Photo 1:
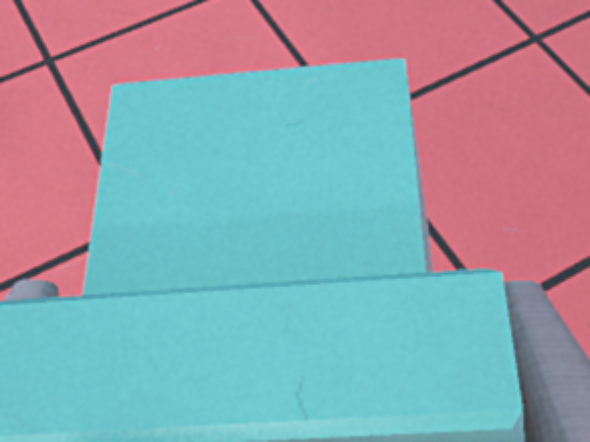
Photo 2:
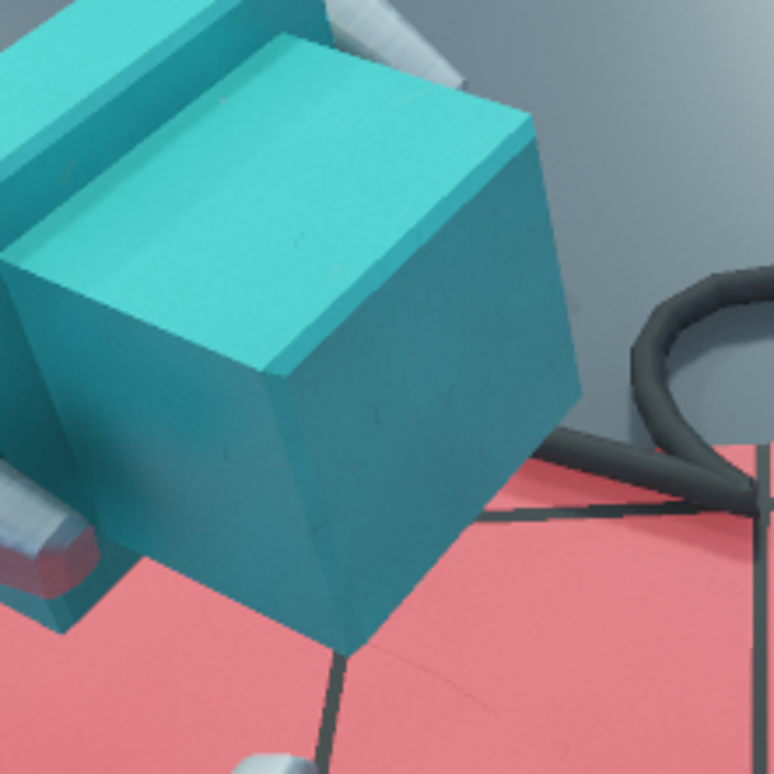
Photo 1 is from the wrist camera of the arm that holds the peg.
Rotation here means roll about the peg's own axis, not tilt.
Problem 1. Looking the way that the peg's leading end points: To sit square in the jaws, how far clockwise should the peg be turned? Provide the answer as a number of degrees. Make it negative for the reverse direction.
8
